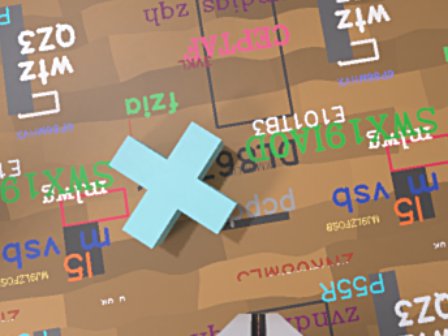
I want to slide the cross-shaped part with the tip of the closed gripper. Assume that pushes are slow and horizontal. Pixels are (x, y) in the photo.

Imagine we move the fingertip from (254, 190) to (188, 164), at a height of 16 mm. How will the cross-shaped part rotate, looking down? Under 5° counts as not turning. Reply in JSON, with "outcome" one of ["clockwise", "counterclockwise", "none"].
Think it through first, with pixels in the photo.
In the photo, it goes mostly left.
The center of mass is at (176, 184).
The push's line passes above the center of mass.
Pushing left, above the center of mass, turns it counterclockwise.
Answer: {"outcome": "counterclockwise"}
